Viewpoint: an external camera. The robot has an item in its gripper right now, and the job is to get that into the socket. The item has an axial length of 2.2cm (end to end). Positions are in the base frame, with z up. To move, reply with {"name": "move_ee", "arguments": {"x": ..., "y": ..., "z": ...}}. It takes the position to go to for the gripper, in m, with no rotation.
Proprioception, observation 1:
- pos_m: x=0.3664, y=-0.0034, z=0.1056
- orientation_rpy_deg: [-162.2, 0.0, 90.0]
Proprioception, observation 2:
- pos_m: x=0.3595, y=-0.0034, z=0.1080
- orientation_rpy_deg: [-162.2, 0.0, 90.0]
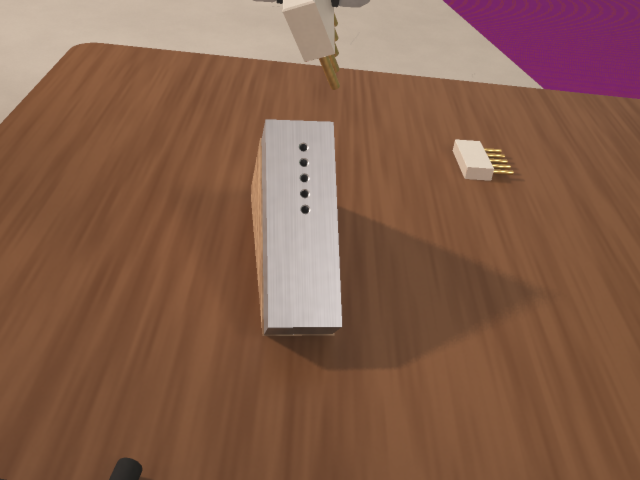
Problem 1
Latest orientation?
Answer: [-162.2, 0.0, 90.0]
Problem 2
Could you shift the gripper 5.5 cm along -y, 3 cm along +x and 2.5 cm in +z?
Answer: {"name": "move_ee", "arguments": {"x": 0.3895, "y": -0.0584, "z": 0.1330}}
